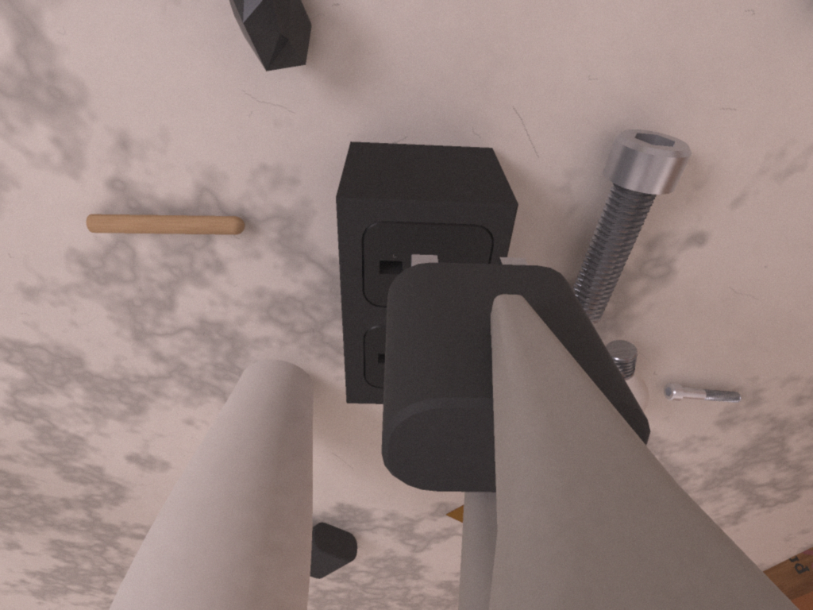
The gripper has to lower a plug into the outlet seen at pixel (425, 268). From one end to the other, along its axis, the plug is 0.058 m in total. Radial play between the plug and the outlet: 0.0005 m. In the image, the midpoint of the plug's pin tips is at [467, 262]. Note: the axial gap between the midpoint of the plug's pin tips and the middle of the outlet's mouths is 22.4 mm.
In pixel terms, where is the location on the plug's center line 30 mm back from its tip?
[485, 335]
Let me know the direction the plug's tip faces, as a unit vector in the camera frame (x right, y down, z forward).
[-0.01, -0.56, 0.83]
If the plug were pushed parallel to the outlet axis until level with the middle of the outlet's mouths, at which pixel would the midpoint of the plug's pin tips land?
[458, 220]
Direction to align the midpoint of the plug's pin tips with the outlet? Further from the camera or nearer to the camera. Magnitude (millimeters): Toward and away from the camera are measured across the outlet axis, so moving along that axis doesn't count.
Further, 14.9 mm
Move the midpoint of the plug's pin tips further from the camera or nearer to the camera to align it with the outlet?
Further
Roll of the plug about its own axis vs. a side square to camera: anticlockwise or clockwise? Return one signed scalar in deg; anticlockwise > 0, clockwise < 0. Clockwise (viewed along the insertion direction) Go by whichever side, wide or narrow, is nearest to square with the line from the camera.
-19
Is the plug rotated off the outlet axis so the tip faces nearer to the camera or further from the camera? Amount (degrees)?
Further, 3°
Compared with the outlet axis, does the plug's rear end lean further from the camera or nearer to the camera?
Nearer
